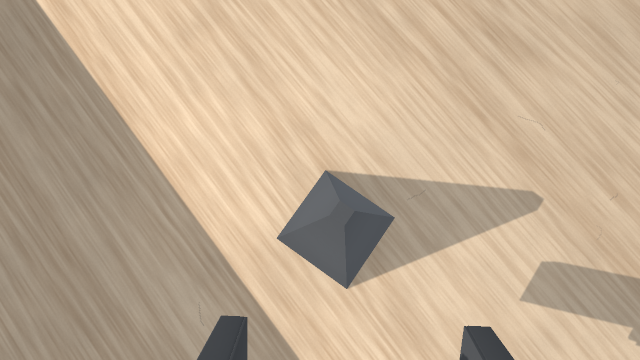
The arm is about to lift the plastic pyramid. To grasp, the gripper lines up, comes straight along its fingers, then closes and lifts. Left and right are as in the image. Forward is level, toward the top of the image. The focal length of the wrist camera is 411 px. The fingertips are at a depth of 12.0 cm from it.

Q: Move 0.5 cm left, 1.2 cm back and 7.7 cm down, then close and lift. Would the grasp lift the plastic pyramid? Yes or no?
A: No
